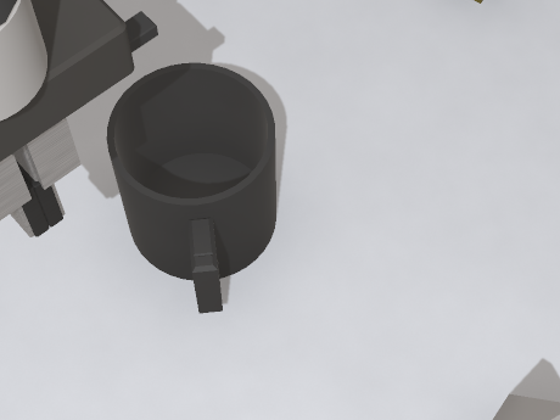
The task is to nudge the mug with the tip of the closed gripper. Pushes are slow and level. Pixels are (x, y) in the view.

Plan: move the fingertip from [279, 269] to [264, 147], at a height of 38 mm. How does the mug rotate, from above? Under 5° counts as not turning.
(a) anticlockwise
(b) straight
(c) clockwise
a
